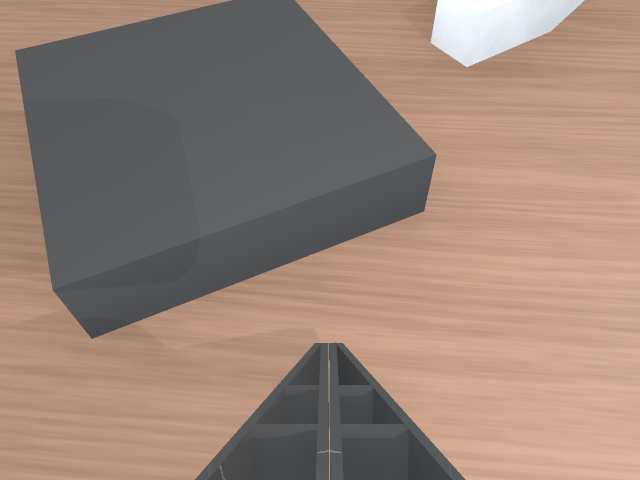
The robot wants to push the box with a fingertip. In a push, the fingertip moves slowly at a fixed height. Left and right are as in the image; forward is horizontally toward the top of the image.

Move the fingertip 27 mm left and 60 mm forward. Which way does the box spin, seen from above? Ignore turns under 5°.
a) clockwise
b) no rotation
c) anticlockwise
b
